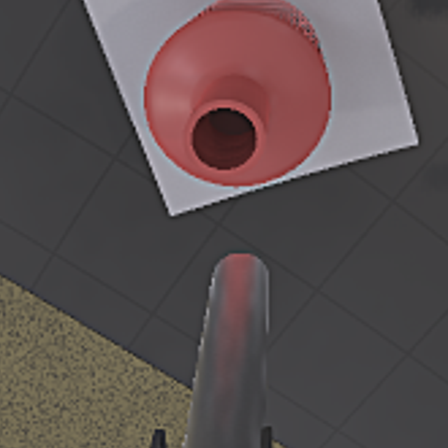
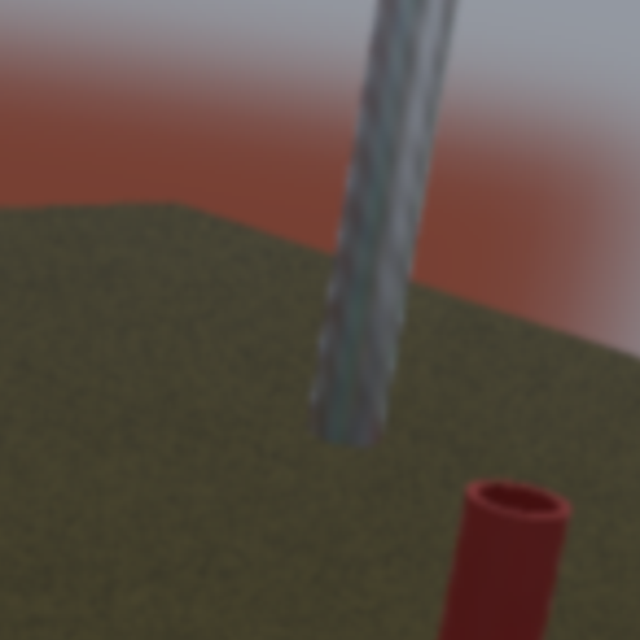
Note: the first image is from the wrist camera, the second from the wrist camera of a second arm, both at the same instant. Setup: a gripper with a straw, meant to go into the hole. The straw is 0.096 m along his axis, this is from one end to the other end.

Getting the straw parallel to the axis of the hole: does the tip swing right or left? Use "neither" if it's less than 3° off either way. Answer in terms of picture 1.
neither

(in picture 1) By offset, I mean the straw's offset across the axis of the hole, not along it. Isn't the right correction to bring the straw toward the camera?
Yes
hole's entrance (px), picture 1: (224, 139)
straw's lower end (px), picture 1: (241, 279)
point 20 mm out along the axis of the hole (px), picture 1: (215, 166)
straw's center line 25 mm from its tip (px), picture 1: (235, 336)
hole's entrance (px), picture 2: (518, 498)
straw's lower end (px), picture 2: (343, 433)
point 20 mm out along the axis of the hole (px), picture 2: (545, 365)
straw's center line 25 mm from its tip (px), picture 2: (373, 261)
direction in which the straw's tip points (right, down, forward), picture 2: [-0.16, 0.95, 0.28]
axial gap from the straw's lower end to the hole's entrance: 5.9 mm
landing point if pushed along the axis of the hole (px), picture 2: (337, 472)
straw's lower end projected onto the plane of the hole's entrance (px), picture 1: (242, 267)
